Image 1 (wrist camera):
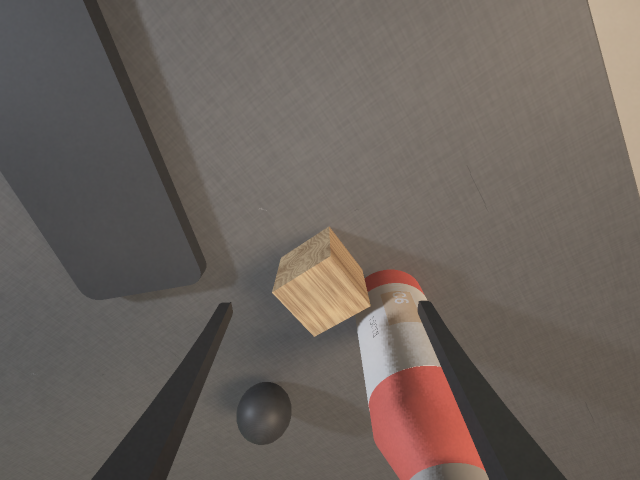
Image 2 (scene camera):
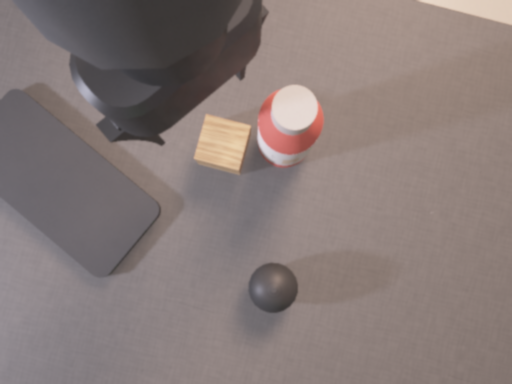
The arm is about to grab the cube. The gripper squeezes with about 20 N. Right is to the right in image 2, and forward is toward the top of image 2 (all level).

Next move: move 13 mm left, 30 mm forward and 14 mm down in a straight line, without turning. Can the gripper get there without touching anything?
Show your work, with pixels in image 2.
Path of the gripper's tip: (201, 109) to (185, 73)
Height above the table: 69 mm to 55 mm
Nothing is in the way.
Answer: Yes.
